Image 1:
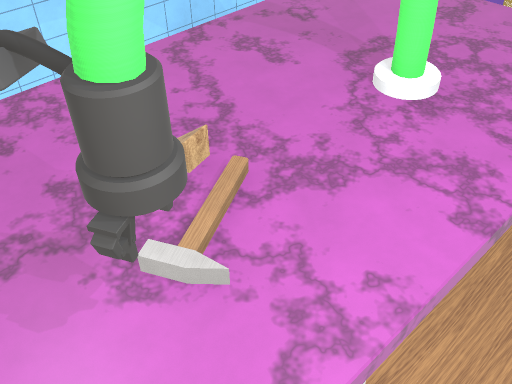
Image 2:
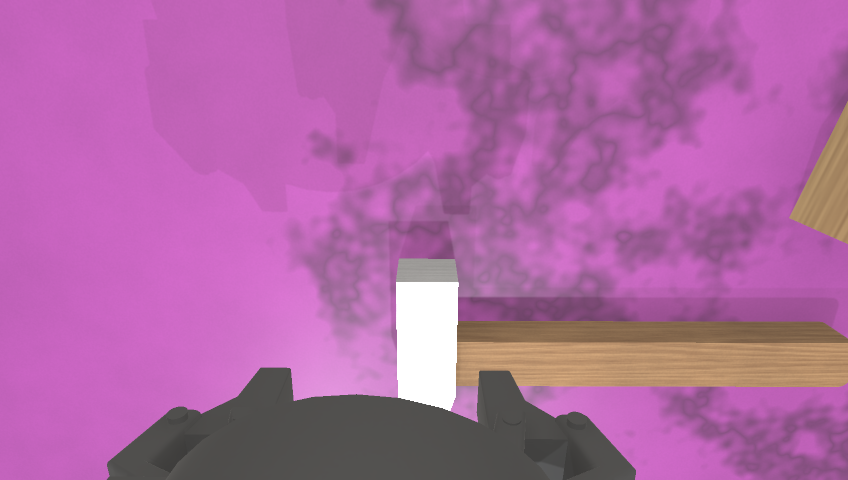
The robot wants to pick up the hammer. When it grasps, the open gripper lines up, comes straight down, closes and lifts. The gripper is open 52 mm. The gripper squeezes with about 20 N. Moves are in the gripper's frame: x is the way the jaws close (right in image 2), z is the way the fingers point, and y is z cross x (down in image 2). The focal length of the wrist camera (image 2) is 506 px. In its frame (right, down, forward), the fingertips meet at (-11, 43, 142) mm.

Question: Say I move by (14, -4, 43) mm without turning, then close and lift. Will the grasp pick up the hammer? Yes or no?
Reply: Yes
